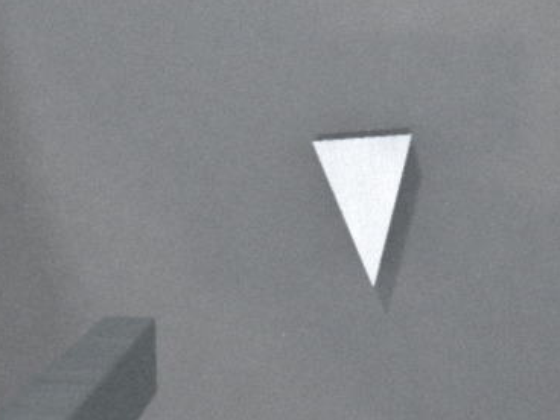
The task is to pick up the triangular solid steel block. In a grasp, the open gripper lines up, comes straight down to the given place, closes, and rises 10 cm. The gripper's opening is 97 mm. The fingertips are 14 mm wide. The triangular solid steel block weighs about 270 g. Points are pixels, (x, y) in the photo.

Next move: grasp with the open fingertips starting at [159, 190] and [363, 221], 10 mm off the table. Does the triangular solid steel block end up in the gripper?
No
